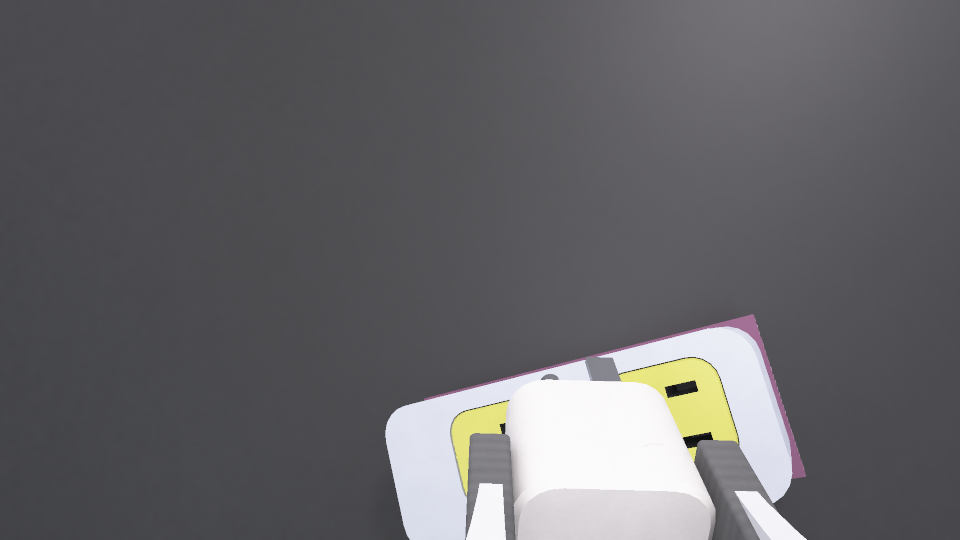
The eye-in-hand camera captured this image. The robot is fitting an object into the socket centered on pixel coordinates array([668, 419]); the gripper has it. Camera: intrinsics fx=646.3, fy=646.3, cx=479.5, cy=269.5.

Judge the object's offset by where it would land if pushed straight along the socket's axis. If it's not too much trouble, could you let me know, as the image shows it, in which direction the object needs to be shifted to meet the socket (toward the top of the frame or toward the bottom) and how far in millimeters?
Toward the bottom of the frame, 9.7 mm

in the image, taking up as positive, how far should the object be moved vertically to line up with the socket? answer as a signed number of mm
-9.7 mm

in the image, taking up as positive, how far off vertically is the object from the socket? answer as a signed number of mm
+9.7 mm

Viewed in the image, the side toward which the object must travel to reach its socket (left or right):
Right

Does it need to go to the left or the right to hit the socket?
right

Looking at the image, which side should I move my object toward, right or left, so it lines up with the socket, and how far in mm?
Right, 18.9 mm

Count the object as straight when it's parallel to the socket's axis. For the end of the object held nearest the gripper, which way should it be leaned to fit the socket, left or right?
left

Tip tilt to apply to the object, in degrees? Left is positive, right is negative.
-22°

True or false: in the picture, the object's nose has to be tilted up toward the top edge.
False

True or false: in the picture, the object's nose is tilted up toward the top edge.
True

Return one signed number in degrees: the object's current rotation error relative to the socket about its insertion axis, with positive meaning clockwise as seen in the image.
23

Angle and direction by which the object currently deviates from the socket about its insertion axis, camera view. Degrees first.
23° clockwise
